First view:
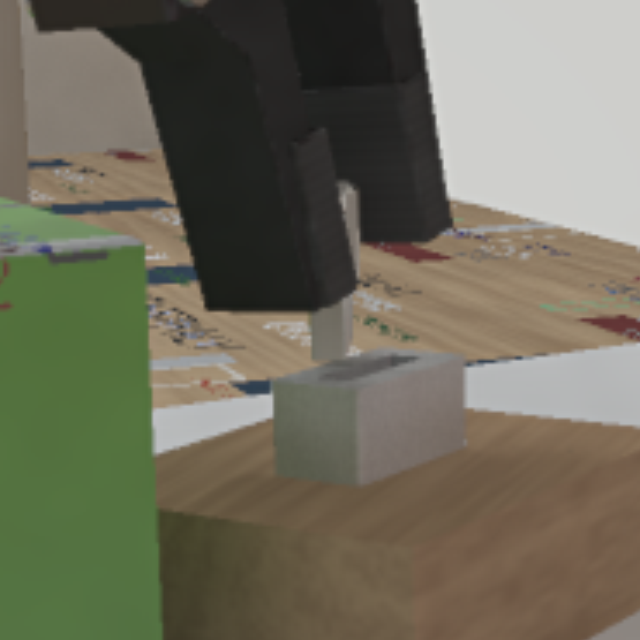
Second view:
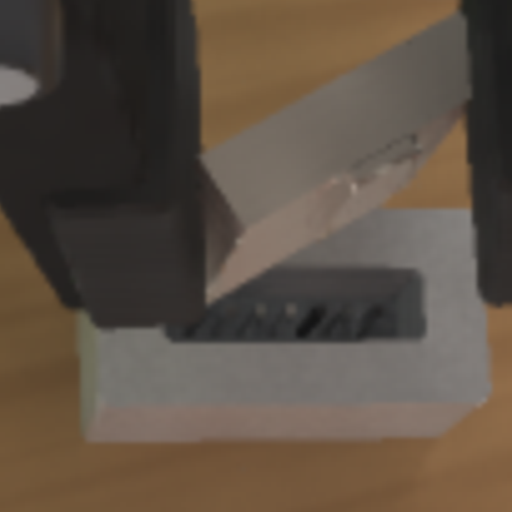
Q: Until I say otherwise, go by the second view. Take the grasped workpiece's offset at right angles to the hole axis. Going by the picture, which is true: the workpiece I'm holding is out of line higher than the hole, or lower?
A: higher
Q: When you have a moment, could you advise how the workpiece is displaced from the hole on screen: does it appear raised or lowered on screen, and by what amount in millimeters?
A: Raised, 5.4 mm
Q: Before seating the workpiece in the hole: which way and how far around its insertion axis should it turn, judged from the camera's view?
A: clockwise 30.9°
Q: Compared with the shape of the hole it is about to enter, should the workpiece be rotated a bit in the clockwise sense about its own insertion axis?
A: Yes
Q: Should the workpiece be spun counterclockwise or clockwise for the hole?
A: Clockwise
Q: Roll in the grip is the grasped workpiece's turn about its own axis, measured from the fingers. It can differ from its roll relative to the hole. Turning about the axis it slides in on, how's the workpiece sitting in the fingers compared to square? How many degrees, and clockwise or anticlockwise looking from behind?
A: 30.5 degrees anticlockwise
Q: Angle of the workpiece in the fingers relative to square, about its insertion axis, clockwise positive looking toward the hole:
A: -30.5°
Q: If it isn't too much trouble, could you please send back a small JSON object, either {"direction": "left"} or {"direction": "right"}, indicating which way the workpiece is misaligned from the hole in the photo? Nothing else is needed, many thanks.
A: {"direction": "left"}
